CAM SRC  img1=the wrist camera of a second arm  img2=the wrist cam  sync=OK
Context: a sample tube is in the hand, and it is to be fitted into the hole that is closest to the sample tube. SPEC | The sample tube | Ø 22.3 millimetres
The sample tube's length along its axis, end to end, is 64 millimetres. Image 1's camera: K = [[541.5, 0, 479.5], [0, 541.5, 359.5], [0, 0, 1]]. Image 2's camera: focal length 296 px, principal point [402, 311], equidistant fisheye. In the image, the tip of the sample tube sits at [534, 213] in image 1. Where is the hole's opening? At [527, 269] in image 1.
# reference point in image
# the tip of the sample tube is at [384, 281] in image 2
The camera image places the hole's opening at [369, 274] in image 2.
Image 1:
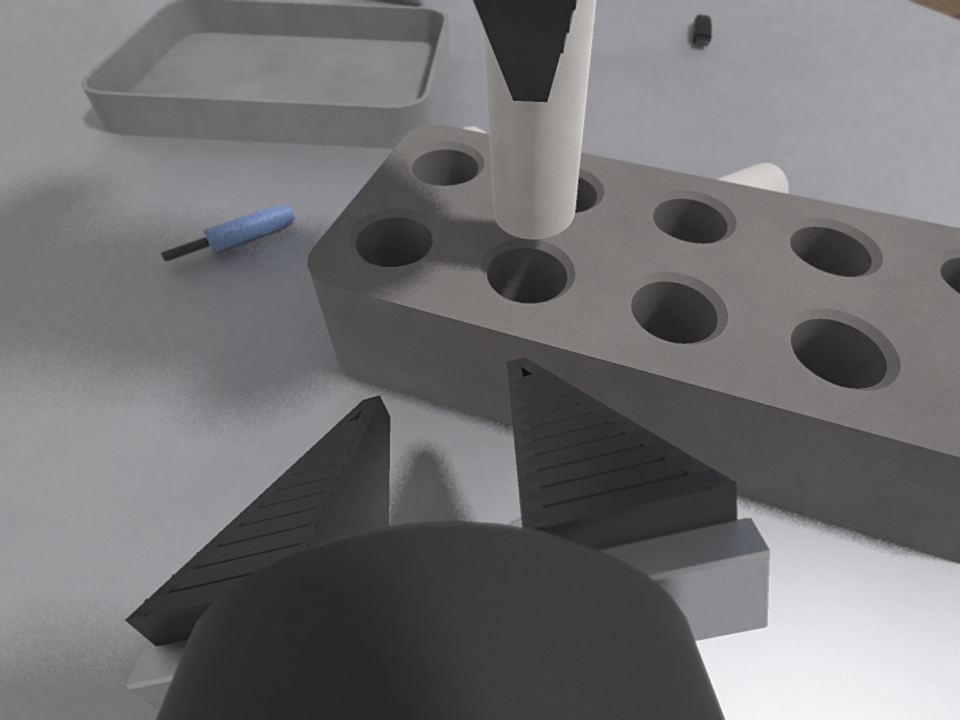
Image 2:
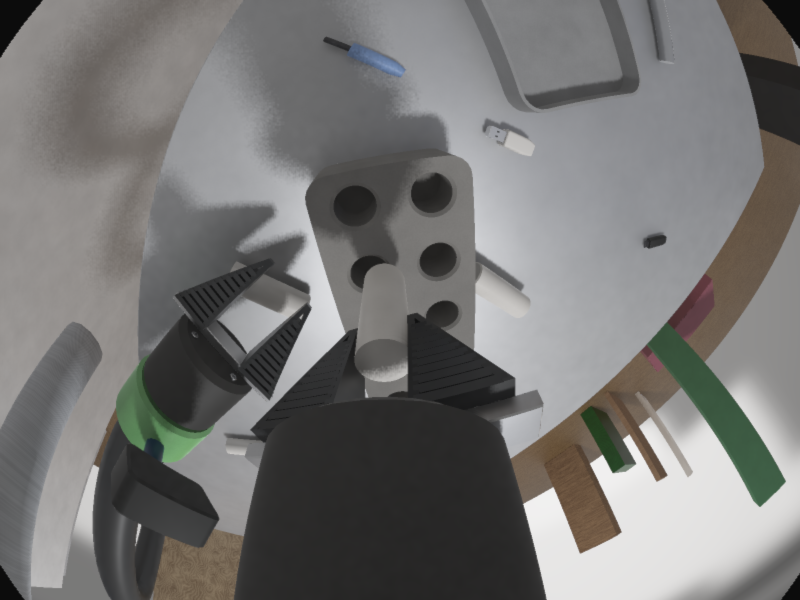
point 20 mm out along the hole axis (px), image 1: [534, 211]
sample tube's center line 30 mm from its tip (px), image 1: [536, 112]
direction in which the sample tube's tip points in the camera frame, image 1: [0.07, 0.56, 0.83]
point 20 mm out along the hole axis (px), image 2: [371, 292]
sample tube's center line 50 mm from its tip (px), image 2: [384, 338]
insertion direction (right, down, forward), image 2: [-0.14, -0.58, 0.80]
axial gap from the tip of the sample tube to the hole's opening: 13.4 mm
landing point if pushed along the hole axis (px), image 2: [382, 269]
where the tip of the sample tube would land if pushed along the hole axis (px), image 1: [529, 251]
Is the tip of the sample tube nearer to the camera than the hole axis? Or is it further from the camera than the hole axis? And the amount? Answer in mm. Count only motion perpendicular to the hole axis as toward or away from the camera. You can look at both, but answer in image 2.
nearer, 2.1 mm
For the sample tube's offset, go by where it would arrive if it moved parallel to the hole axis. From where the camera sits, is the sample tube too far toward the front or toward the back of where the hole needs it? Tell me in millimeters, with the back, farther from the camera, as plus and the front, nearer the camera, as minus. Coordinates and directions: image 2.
-2.1 mm
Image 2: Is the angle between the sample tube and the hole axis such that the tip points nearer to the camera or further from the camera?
further
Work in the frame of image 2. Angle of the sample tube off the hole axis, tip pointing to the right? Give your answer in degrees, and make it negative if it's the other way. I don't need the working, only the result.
5.3
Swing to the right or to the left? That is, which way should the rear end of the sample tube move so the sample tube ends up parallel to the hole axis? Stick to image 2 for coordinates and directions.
right
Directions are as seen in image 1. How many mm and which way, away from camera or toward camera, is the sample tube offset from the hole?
8.0 mm away from the camera.
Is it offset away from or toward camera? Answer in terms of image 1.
Away
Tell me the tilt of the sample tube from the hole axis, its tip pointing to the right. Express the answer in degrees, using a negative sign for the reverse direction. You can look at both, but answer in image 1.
4.1
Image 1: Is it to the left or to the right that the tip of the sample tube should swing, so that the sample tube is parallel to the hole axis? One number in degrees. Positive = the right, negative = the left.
-4.1
